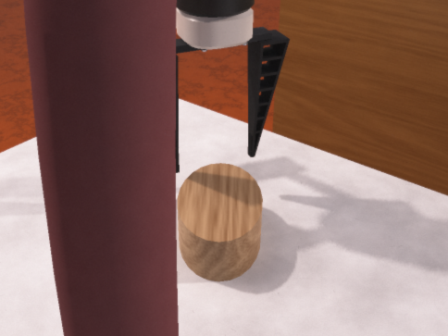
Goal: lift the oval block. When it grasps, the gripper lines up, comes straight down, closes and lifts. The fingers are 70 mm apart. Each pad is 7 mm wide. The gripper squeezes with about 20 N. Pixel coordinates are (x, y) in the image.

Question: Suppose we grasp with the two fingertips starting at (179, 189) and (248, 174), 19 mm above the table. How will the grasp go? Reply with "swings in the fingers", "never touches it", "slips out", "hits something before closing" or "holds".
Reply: slips out
